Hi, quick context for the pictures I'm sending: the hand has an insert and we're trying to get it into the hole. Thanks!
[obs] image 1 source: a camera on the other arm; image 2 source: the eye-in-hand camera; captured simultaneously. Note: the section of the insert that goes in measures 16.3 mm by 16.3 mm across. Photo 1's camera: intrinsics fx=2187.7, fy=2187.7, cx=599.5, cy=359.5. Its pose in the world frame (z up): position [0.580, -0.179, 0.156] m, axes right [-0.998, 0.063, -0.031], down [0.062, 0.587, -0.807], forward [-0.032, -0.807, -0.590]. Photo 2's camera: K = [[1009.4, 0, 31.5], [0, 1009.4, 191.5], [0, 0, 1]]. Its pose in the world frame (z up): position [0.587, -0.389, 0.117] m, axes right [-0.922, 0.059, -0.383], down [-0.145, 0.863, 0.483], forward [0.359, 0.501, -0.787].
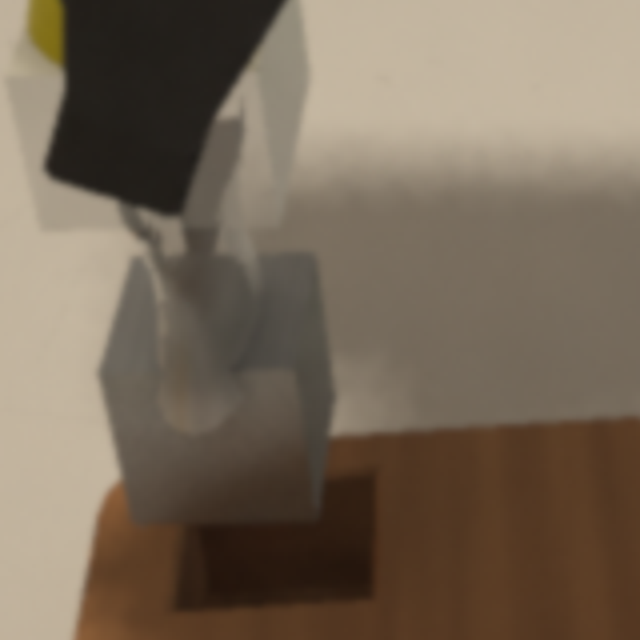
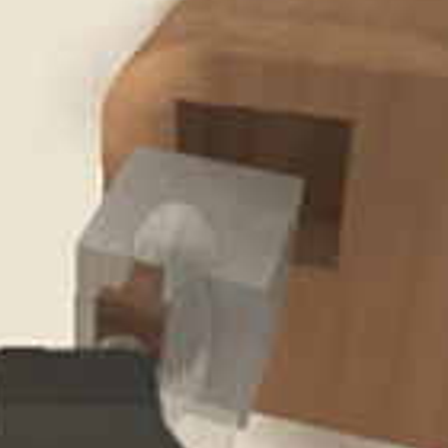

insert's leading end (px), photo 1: [237, 464]
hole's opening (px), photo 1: [277, 536]
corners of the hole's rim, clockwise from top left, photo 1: [189, 481], [376, 469], [372, 595], [171, 608]
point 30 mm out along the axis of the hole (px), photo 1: [235, 266]
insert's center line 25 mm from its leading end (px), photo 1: [197, 240]
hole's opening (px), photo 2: [255, 188]
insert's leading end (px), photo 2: [211, 226]
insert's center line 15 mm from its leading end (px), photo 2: [170, 320]
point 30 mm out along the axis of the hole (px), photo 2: [179, 363]
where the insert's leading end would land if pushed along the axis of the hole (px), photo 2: [231, 184]
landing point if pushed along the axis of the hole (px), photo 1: [250, 538]

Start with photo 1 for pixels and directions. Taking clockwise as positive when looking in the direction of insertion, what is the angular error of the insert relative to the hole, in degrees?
4°

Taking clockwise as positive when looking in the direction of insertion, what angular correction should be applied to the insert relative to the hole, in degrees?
-4°

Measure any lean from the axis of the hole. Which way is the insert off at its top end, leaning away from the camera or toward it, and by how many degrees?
Toward the camera, 3°

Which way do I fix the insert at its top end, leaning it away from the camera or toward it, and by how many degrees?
Away from the camera, 3°

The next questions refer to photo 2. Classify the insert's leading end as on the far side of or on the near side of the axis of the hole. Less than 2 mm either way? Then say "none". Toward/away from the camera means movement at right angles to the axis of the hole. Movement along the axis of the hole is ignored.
none

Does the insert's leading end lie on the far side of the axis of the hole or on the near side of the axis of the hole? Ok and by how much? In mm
far side, 0.7 mm

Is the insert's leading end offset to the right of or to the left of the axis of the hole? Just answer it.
left

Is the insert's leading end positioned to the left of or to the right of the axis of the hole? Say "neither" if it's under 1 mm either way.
left
